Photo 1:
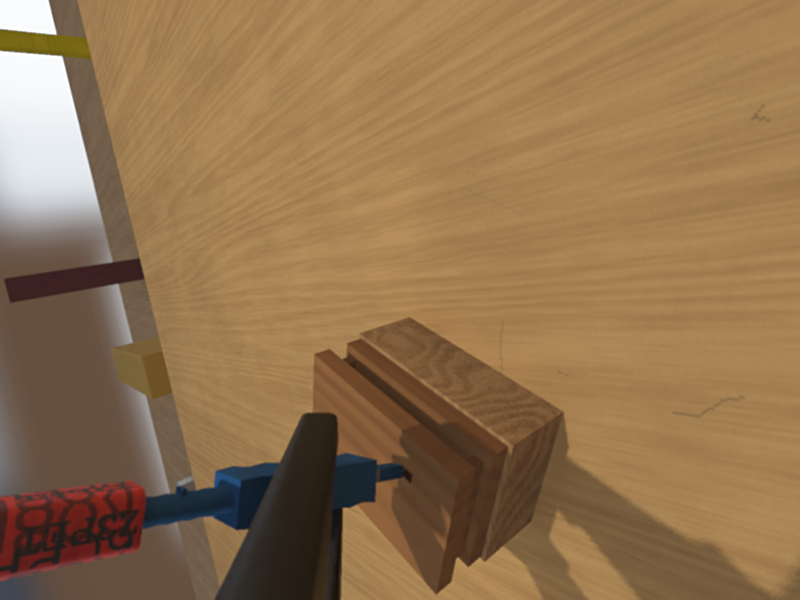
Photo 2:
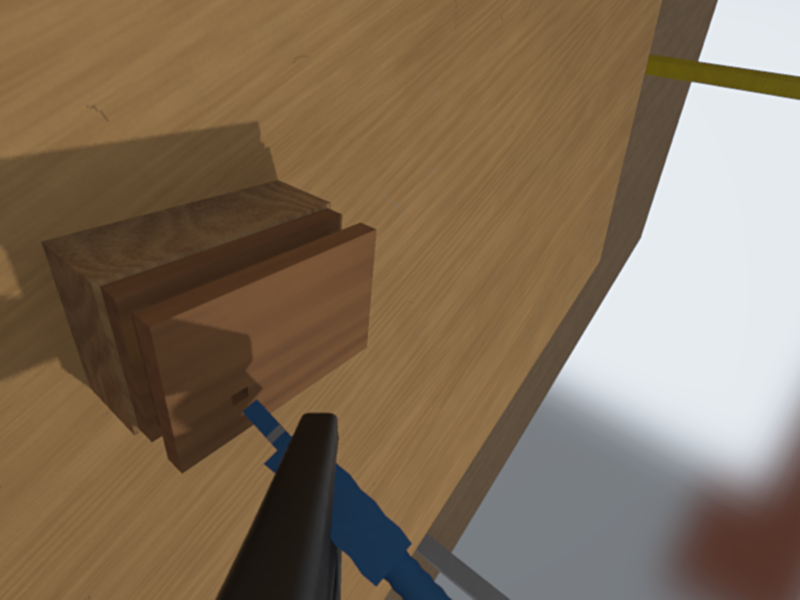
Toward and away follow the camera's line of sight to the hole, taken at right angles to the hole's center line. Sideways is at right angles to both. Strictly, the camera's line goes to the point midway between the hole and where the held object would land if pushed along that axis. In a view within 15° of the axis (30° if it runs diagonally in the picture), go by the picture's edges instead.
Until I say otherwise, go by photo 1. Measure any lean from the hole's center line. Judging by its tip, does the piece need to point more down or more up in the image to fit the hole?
up
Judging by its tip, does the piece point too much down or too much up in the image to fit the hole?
down
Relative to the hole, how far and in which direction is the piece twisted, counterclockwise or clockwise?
It's twisted 27° counterclockwise.
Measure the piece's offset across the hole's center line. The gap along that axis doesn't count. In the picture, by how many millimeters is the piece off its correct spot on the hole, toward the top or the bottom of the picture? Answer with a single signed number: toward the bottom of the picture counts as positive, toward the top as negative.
-1.7 mm
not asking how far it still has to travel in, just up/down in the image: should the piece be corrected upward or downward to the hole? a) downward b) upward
a
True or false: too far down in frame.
False
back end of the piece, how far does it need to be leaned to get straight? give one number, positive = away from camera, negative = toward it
+16°
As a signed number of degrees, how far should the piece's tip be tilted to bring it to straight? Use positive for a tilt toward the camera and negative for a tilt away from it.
+16°
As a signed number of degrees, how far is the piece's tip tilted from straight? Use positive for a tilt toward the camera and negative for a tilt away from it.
-16°
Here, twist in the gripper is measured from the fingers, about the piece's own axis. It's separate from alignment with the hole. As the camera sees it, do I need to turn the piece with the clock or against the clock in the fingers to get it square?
with
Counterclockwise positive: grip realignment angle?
-28°
